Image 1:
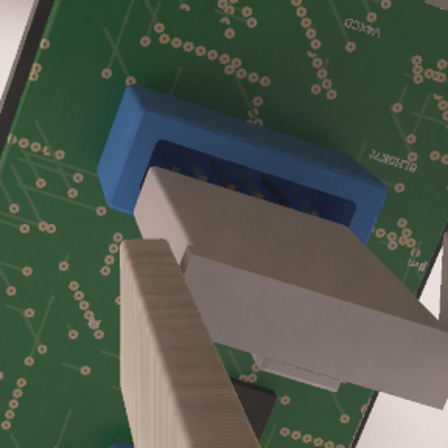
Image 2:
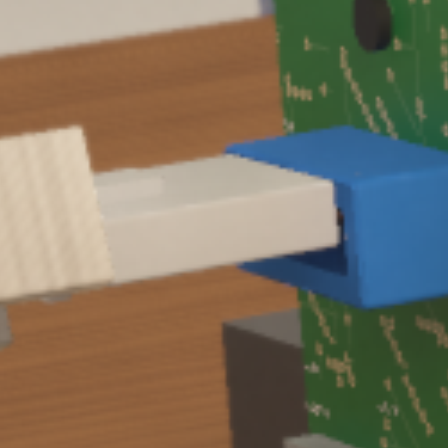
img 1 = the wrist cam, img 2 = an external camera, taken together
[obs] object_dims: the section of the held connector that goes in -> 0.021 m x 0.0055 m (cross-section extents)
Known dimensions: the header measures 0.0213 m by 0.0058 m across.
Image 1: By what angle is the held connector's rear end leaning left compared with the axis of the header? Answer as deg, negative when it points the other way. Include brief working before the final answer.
Leading end at (240, 220)
20 mm back along its center line: (295, 299)
If it were straight, that would be at (294, 300)
The difference has a component of 0.8 px right
At about 12.33 px/mm, that's 0.8 / 12.33 = 0.1 mm
Its rear end leans asin(0.1 / 20) = 0° that way
Final answer: 0
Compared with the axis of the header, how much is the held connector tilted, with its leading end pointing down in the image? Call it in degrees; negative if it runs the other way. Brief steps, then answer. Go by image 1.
Leading end at (240, 220)
20 mm back along its center line: (295, 299)
If it were straight, that would be at (294, 300)
The difference has a component of 0.8 px up in the image
At about 11.68 px/mm, that's 0.8 / 11.68 = 0.1 mm
Its rear end leans asin(0.1 / 20) = 0° that way
Final answer: 0
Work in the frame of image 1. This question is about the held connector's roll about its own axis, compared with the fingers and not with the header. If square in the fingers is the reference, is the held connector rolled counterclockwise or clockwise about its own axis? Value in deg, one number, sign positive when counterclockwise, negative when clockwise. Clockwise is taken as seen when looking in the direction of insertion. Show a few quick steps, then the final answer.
Across its leading end, its midline runs from (231, 245) to (250, 195)
Square in the fingers, that would run from (240, 247) to (240, 193)
So it's rolled about 19° clockwise
Final answer: -19
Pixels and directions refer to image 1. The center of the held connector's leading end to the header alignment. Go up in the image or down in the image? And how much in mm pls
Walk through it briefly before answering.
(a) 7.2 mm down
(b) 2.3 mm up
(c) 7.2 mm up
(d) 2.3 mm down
Leading end at (240, 220), header at (248, 197)
Gap along the axis ≈ 0.4 mm
Pushed straight in, it lands at (239, 219)
Its miss has a component of 22.1 px down in the image
Scale that way ≈ 9.66 px/mm
Offset = 22.1 / 9.66 = 2.3 mm
Final answer: b
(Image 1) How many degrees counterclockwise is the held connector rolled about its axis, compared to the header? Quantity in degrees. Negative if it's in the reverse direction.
1
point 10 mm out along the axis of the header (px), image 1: (273, 230)
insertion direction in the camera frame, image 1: [-0.02, -0.19, 0.98]
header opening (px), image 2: (291, 226)
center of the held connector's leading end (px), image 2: (285, 198)
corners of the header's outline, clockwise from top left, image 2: (236, 177), (342, 208), (348, 277), (242, 243)
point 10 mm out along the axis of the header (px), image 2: (183, 244)
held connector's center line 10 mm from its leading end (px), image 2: (176, 217)
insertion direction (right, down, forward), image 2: [0.90, -0.10, 0.43]
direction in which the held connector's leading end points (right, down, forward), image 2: [0.90, -0.10, 0.43]
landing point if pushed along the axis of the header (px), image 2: (289, 198)
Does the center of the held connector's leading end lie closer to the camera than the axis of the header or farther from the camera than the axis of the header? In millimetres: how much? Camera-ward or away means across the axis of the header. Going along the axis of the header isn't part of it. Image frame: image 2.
0.5 mm closer
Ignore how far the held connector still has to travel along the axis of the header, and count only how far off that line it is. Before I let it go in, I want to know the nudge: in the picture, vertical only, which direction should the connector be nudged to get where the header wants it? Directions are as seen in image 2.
Down
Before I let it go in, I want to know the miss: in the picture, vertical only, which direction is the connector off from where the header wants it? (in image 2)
Up
